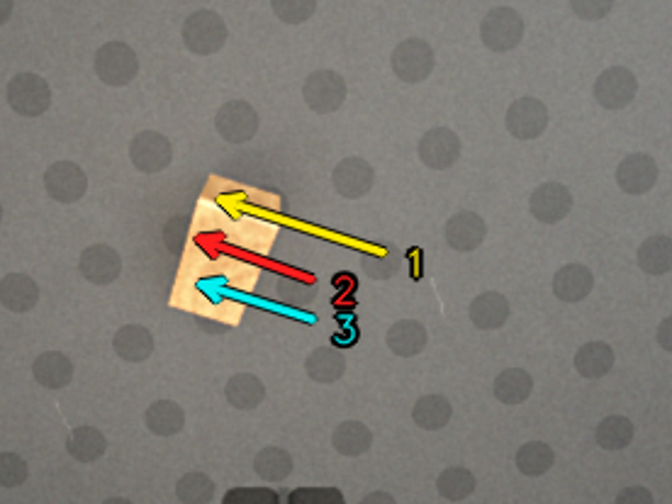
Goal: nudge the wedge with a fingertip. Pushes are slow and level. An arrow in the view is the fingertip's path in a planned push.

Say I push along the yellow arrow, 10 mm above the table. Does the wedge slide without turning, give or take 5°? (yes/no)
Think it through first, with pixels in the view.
The push goes from (383, 252) to (221, 199).
In the view, it goes mostly left.
The center of mass is at (227, 241).
The push's line passes above the center of mass.
Pushing left, above the center of mass, turns it counterclockwise.
Answer: no
